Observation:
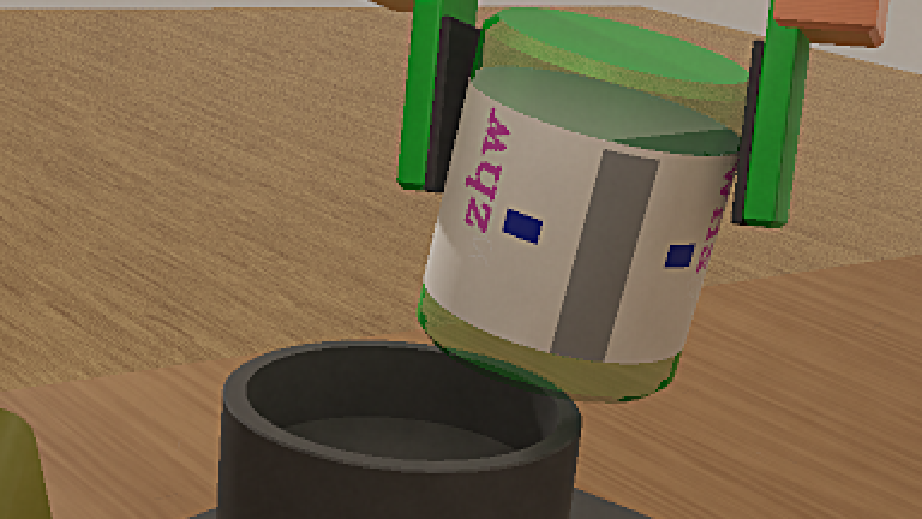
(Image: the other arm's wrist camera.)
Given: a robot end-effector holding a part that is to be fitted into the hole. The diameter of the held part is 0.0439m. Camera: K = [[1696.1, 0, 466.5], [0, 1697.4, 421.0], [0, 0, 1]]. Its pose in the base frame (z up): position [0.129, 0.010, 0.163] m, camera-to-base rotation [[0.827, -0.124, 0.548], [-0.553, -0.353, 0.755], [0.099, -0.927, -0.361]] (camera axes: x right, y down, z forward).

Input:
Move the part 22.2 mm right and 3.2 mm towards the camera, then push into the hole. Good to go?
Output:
No. That move goes the wrong way. Tilt the part's upper end 7.3 degrees left, pivoting on its bottom. Shift the part 22.2 mm left and 3.2 mm towards the camera. Then guide it straight in.
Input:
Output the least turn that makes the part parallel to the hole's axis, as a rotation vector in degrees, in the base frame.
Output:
[-6, -5, 0]
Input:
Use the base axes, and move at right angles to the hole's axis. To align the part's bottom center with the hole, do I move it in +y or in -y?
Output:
+y
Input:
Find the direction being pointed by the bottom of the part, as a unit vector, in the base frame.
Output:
[-0.08, 0.10, -0.99]
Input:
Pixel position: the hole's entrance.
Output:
x=403, y=398
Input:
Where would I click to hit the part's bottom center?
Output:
x=543, y=350
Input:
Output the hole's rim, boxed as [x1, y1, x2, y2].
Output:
[246, 346, 559, 460]
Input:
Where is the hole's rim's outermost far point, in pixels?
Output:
x=414, y=348
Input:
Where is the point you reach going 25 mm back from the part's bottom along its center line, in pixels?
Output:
x=581, y=207
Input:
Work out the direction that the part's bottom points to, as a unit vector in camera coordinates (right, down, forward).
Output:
[-0.22, 0.89, 0.39]
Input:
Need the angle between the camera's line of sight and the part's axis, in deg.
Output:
70.2 degrees
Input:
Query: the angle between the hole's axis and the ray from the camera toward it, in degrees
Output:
69.4 degrees
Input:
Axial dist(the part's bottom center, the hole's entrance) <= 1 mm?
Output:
No
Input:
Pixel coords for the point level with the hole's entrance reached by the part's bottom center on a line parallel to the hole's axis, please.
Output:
x=536, y=406
